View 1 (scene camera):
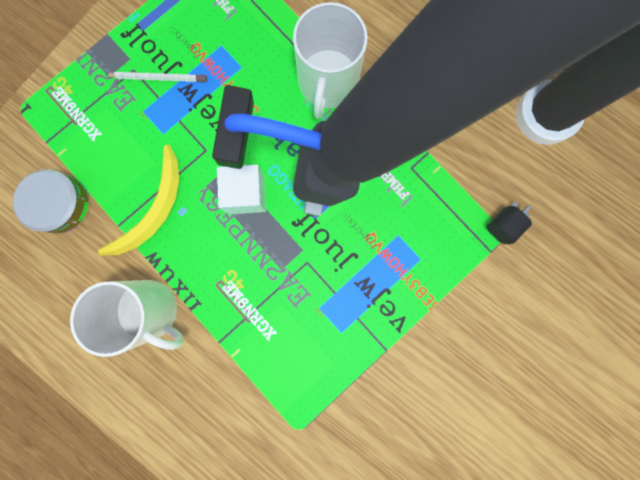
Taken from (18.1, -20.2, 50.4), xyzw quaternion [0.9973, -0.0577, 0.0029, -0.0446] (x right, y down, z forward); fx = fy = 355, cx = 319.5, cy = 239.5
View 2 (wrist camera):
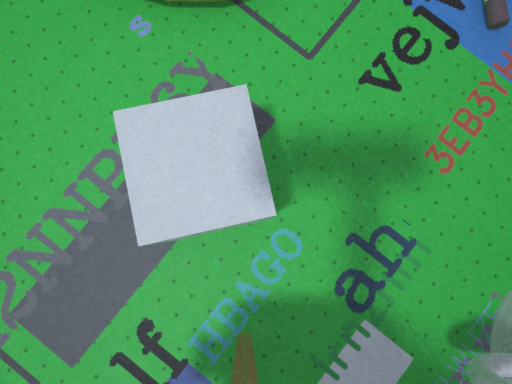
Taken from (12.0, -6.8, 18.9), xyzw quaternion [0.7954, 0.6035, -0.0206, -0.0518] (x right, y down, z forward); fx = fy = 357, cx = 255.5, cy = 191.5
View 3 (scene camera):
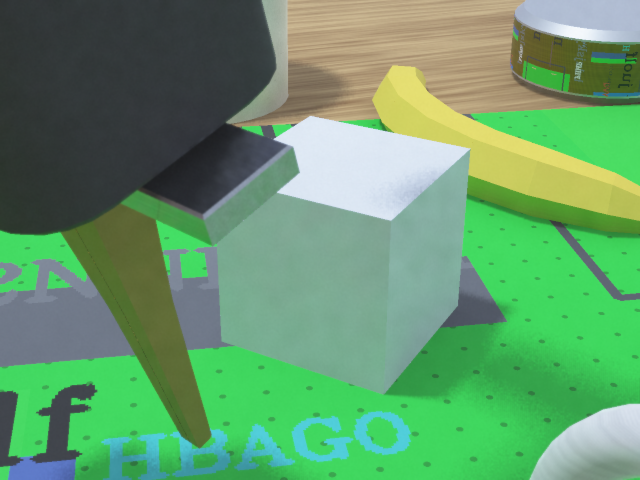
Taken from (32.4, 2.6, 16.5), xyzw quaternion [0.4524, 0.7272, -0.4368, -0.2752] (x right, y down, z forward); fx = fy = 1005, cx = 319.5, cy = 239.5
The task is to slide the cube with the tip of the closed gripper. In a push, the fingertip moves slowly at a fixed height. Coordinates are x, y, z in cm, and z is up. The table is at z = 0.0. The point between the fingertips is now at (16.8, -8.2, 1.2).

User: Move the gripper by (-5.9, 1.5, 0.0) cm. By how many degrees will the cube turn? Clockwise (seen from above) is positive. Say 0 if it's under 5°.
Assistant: -9
